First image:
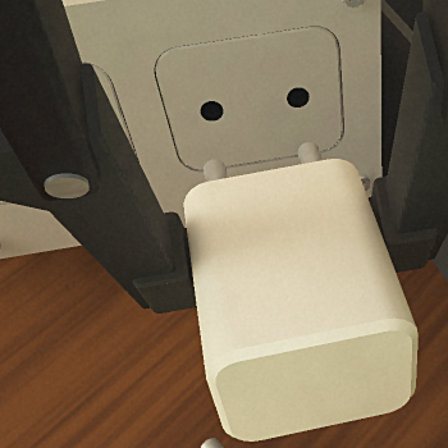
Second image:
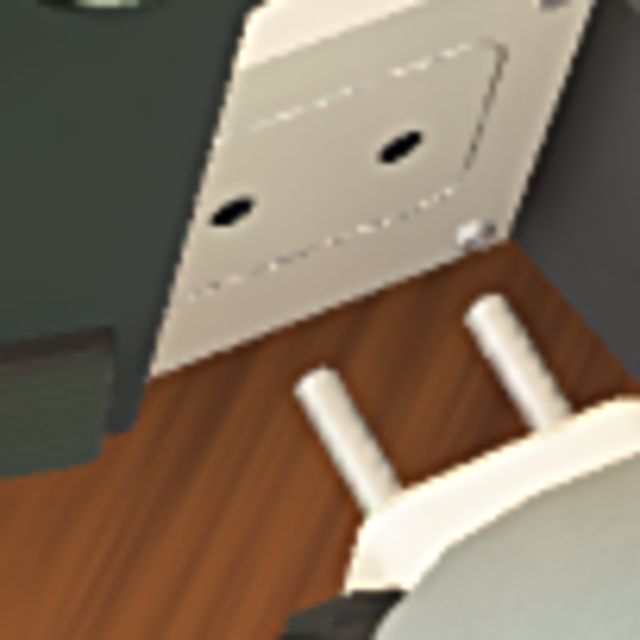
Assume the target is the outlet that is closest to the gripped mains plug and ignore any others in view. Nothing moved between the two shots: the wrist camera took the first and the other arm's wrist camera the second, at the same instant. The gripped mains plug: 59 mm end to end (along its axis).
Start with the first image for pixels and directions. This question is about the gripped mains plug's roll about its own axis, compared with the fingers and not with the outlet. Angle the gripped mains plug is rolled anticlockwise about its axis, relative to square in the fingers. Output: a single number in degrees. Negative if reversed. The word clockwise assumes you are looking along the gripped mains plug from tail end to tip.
0
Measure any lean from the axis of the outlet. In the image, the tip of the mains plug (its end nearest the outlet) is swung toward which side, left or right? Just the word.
left
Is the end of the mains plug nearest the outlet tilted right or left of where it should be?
left
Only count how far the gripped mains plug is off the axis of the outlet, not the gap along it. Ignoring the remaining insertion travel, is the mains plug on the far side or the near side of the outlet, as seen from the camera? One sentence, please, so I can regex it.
It is on the near side.
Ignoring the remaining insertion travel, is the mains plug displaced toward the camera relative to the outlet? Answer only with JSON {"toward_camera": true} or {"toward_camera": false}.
{"toward_camera": true}
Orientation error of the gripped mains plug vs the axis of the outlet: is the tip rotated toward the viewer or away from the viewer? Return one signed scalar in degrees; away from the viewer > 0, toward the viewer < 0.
1
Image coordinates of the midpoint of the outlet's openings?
(255, 104)
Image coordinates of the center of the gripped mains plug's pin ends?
(261, 158)
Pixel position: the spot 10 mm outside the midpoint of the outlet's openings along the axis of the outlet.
(260, 132)
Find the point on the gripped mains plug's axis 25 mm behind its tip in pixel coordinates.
(282, 241)
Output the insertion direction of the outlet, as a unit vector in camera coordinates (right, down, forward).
[-0.18, -0.79, 0.58]
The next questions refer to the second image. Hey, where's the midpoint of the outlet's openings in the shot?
(316, 179)
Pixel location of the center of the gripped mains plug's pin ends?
(398, 342)
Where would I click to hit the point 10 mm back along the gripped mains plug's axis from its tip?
(446, 424)
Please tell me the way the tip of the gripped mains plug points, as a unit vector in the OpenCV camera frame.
[-0.43, -0.85, 0.30]
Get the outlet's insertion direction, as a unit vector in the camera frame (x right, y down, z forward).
[-0.40, -0.87, 0.28]
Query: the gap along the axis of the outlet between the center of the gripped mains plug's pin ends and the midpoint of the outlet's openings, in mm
20 mm
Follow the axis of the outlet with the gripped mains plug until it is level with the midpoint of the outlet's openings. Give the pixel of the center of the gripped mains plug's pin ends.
(310, 175)
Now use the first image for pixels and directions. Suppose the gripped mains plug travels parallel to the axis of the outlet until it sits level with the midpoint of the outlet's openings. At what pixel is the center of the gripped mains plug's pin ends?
(250, 99)
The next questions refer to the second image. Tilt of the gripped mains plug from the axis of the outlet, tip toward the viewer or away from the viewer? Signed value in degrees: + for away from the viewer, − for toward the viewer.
1
